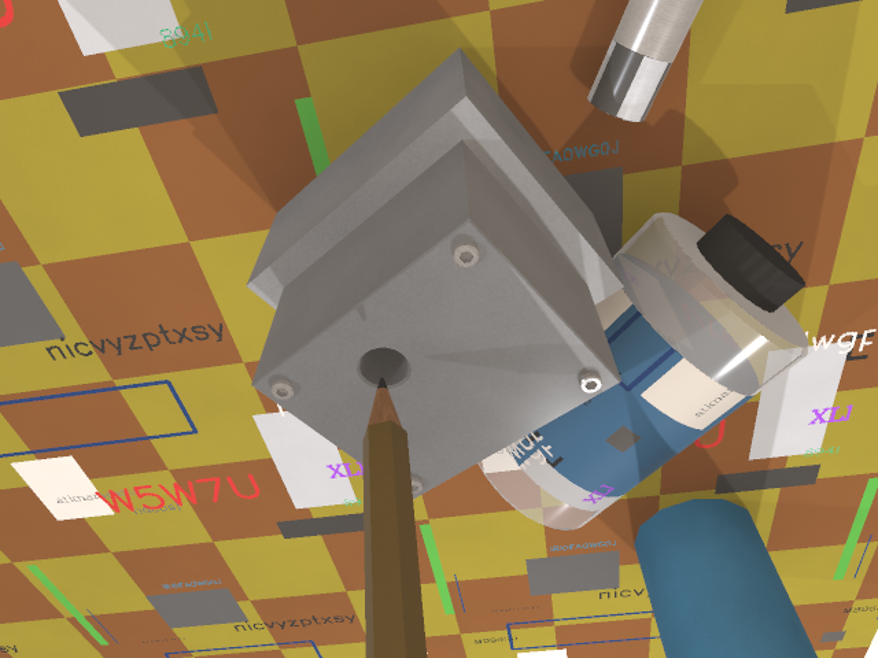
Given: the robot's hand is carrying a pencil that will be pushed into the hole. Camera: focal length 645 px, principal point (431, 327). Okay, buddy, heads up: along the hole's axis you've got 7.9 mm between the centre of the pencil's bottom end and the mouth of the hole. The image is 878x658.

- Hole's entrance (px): (383, 368)
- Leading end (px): (381, 379)
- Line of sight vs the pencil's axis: 42°
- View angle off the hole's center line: 41°
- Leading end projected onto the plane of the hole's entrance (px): (383, 356)
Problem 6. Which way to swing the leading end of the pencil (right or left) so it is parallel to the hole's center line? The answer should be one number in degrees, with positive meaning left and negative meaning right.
-6
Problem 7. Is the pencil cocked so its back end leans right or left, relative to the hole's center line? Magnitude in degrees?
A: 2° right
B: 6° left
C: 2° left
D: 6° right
D
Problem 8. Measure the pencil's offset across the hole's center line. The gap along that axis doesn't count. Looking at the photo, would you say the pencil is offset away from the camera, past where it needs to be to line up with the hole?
No
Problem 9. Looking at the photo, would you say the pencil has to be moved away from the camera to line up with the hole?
Yes
